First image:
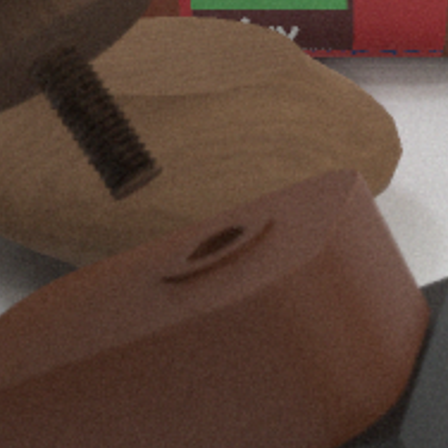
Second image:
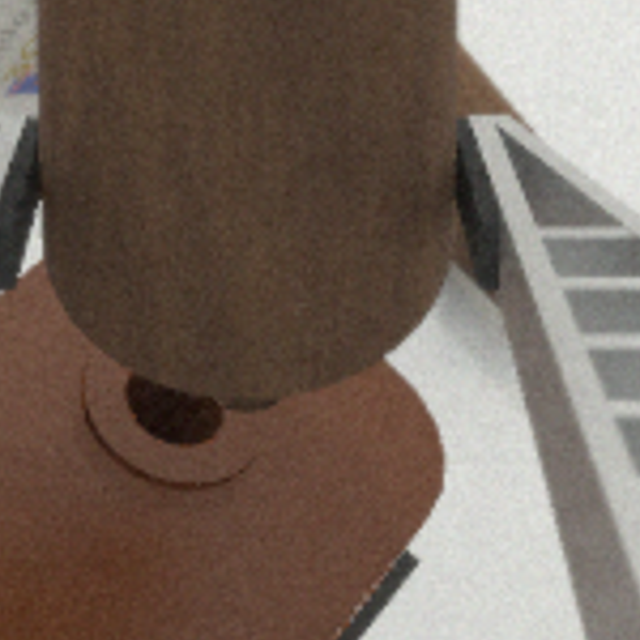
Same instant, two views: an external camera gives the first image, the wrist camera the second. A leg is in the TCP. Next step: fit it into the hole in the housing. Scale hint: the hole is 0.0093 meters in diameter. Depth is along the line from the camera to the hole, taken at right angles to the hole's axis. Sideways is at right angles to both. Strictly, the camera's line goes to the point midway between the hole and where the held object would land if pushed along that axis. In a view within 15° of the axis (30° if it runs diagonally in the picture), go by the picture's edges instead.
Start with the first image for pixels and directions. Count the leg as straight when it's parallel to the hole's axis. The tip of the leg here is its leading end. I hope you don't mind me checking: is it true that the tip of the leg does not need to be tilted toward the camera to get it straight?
Yes
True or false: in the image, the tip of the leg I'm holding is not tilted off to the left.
True
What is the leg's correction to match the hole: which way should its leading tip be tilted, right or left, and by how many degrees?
Left, 5 degrees
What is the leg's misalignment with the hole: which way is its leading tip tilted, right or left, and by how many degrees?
Right, 5 degrees
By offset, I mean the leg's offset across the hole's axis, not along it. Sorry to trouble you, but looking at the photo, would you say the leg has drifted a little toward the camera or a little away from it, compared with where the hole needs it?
toward
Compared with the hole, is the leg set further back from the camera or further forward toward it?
Further forward
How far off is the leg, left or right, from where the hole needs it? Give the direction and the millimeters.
5.2 mm left
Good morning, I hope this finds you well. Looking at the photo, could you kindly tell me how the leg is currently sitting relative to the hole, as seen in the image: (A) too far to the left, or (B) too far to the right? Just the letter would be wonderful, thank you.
A
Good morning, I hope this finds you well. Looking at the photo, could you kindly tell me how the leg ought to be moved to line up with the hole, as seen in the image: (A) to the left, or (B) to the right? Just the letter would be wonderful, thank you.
B
